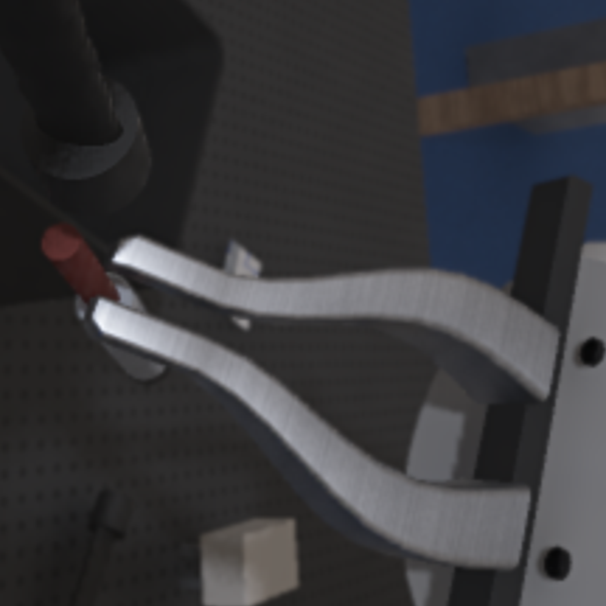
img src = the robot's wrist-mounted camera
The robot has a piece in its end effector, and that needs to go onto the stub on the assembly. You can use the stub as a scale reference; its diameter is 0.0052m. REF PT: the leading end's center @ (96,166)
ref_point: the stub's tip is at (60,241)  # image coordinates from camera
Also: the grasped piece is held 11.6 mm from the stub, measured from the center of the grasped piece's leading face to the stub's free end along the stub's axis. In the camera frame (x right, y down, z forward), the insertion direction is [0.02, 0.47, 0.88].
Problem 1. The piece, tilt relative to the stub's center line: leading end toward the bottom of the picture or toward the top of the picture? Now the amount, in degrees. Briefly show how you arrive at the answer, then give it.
Leading end at (96,166)
30 mm back along its center line: (49,54)
If it were straight, that would be at (41,64)
The difference has a component of 9.7 px toward the top of the picture
At about 8.51 px/mm, that's 9.7 / 8.51 = 1.1 mm
Its tail end leans asin(1.1 / 30) = 2° that way, so its leading end points toward the bottom of the picture
So: 2° down

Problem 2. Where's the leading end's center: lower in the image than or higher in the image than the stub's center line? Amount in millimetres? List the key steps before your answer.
Leading end at (96,166), stub at (60,241)
Gap along the axis ≈ 11.6 mm
Pushed straight on, it lands at (113,196)
Its miss has a component of 44.9 px toward the top of the picture
Scale that way ≈ 7.08 px/mm
Offset = 44.9 / 7.08 = 6.3 mm
So: 6.3 mm higher

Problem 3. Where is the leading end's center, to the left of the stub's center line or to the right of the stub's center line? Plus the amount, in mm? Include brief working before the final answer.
Leading end at (96,166), stub at (60,241)
Gap along the axis ≈ 11.6 mm
Pushed straight on, it lands at (113,196)
Its miss has a component of 47.9 px right
Scale that way ≈ 7.3 px/mm
Offset = 47.9 / 7.3 = 6.6 mm
So: 6.6 mm right
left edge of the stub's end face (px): (41,241)
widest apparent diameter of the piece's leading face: 111 px
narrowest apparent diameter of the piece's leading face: 97 px
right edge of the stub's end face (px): (79,241)
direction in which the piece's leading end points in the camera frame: [-0.01, 0.50, 0.86]
